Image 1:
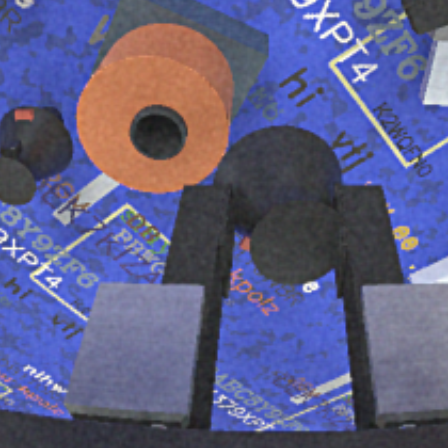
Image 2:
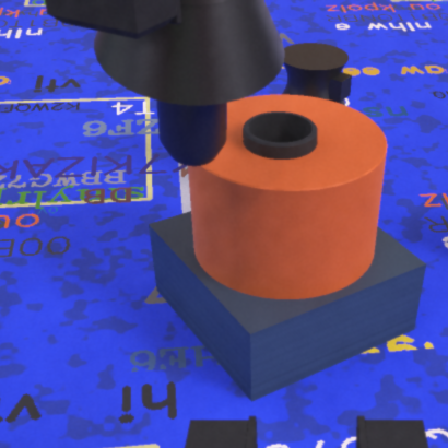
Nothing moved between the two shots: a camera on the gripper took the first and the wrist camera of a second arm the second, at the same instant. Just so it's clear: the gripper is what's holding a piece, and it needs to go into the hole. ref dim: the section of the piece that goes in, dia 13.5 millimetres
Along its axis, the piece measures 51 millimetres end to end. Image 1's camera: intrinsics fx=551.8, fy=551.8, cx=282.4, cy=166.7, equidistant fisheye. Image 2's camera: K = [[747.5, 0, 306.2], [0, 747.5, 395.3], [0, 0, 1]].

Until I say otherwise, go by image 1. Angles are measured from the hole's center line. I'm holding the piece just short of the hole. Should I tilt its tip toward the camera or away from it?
Toward the camera.
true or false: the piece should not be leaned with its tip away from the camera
true
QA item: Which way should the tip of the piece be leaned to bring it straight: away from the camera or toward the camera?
The tip should be leaned 10° toward the camera.
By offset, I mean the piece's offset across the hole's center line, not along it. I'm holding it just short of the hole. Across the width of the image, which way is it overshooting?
To the right.
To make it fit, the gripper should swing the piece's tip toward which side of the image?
Right
